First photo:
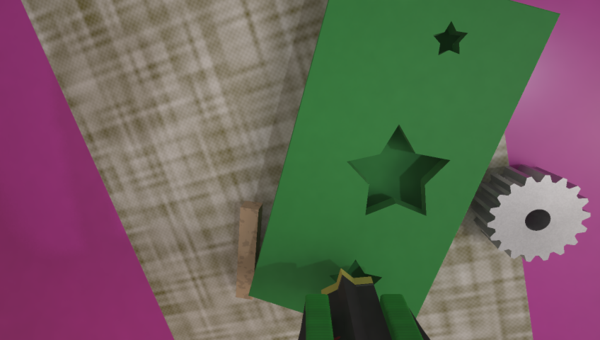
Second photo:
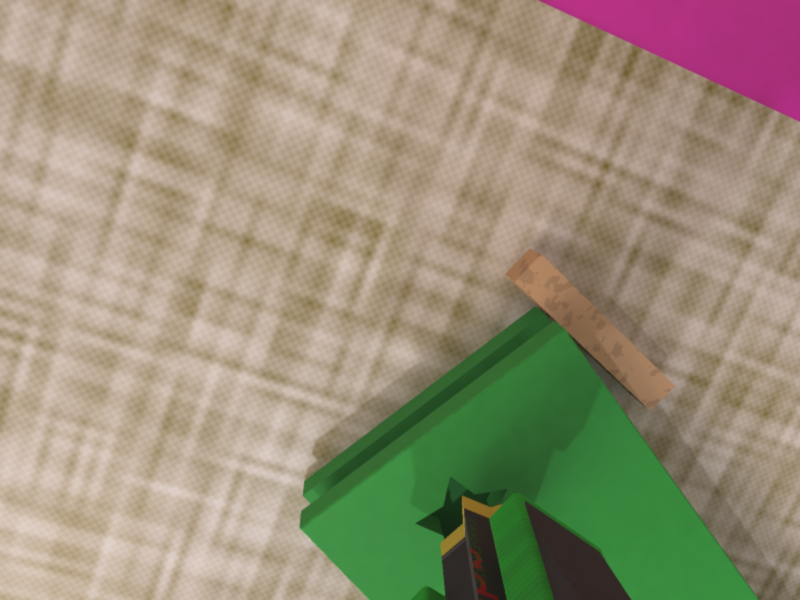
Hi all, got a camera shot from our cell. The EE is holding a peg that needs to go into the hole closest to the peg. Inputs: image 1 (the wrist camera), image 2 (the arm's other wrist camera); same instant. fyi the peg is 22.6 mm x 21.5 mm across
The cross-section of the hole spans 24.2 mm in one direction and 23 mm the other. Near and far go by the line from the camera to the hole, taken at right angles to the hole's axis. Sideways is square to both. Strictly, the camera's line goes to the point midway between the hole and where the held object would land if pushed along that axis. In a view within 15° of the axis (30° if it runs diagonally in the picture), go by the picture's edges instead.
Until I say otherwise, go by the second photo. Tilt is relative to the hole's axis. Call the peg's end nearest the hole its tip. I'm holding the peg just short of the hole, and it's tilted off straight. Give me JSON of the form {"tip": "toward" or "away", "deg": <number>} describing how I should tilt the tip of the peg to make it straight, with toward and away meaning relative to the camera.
{"tip": "away", "deg": 2}
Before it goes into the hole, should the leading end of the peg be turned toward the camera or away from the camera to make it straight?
away
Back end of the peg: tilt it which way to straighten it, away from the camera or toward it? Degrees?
Toward the camera, 2°
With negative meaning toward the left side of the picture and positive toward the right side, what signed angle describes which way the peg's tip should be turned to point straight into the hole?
-7°
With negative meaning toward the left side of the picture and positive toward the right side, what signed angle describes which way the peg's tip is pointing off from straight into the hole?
+7°
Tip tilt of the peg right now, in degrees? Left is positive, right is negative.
-7°
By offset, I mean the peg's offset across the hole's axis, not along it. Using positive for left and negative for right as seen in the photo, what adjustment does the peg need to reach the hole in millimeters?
+4 mm
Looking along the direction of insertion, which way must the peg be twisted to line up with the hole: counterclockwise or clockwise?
clockwise
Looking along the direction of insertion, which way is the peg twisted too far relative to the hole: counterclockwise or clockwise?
counterclockwise
